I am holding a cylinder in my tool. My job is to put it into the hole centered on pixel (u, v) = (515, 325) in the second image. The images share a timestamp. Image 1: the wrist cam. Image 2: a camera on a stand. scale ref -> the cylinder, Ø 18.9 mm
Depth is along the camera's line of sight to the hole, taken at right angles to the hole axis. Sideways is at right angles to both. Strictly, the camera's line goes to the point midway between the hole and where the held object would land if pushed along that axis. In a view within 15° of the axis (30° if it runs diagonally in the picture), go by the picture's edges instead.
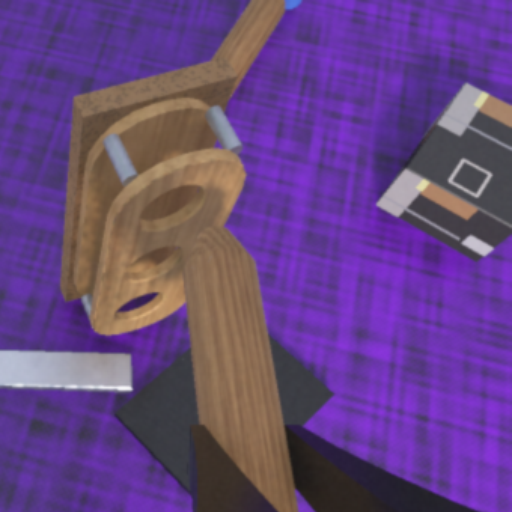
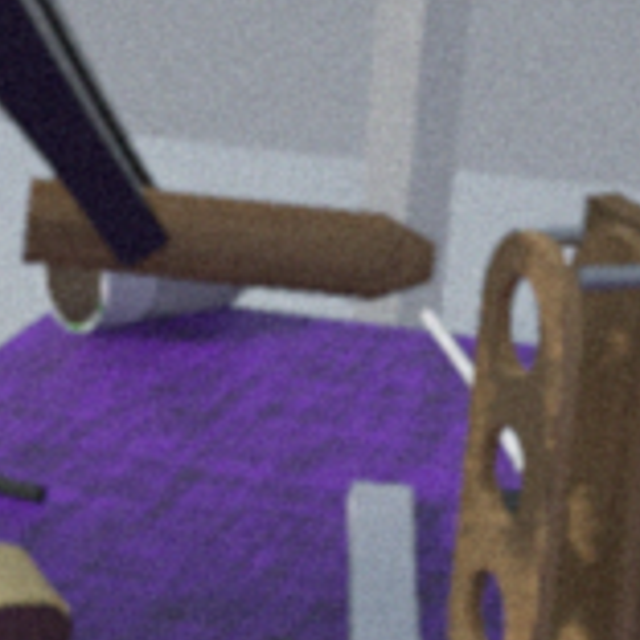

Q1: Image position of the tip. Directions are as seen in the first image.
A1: [213, 235]
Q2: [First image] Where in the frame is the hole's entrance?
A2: [172, 209]
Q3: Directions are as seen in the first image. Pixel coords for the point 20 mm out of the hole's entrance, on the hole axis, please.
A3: [199, 263]
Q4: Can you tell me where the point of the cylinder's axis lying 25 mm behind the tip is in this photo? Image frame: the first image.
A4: [225, 315]
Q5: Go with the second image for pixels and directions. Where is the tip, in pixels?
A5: [433, 263]
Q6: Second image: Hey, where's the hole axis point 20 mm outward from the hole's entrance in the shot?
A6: [426, 329]
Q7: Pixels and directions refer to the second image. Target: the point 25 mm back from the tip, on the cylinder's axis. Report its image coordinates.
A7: [313, 250]
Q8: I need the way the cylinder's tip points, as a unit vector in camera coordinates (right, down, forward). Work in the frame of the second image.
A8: [0.99, 0.12, -0.11]
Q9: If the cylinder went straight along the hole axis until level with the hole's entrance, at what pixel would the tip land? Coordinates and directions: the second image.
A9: [523, 259]
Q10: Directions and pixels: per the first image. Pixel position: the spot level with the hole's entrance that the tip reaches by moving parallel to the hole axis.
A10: [184, 178]
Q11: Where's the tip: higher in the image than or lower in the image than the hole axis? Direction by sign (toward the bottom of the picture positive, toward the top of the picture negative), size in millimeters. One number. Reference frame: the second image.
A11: -14
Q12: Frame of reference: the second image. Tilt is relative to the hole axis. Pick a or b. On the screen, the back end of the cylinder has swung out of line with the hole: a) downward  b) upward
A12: b
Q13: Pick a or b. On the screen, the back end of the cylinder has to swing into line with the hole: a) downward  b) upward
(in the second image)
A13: a
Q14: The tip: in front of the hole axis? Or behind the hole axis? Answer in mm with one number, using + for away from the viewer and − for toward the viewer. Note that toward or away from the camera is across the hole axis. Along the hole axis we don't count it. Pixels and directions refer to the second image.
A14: -5
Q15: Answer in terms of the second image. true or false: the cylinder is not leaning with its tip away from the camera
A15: true
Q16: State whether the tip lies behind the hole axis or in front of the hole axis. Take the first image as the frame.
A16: In front
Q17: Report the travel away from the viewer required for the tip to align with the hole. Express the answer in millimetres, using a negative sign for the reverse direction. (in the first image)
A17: 13
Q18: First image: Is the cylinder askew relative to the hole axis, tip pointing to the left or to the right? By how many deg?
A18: 15° right
